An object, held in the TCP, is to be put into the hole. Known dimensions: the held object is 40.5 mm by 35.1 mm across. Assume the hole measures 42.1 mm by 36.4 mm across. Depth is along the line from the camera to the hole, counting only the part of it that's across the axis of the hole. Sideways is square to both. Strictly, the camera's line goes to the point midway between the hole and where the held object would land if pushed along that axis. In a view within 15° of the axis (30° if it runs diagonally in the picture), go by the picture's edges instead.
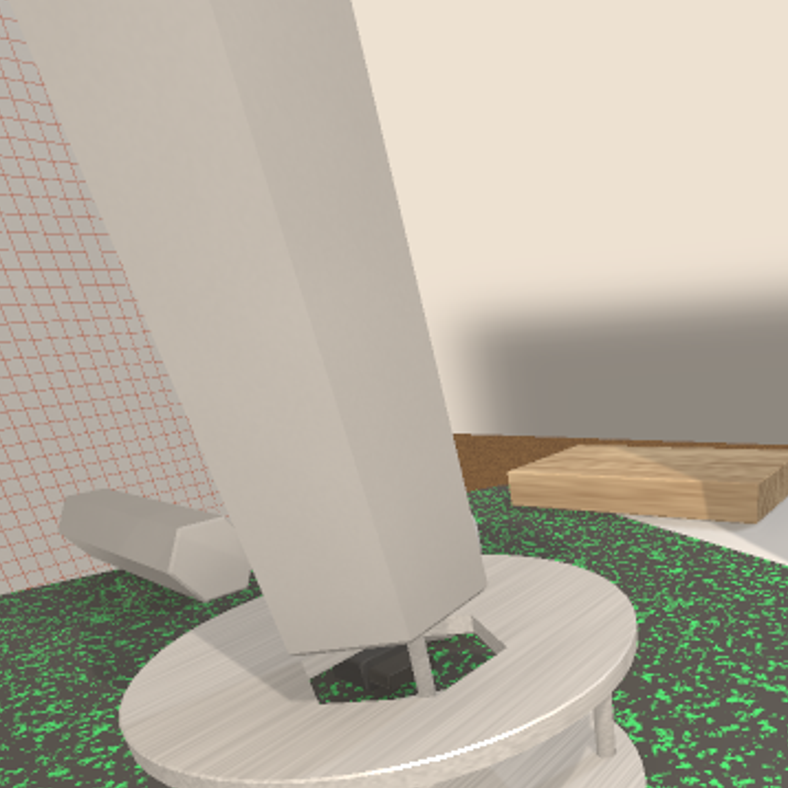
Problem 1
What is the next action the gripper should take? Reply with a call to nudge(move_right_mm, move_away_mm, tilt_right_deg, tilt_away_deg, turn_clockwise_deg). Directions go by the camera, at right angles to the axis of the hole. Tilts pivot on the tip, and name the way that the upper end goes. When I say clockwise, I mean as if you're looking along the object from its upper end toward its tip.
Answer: nudge(2.0, 6.7, 4, 4, 0)
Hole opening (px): (403, 654)
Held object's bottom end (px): (381, 603)
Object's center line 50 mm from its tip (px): (281, 300)
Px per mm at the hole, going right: 5.2
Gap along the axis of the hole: 13.9 mm
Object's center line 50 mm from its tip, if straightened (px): (308, 298)
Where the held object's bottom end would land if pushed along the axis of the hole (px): (396, 670)
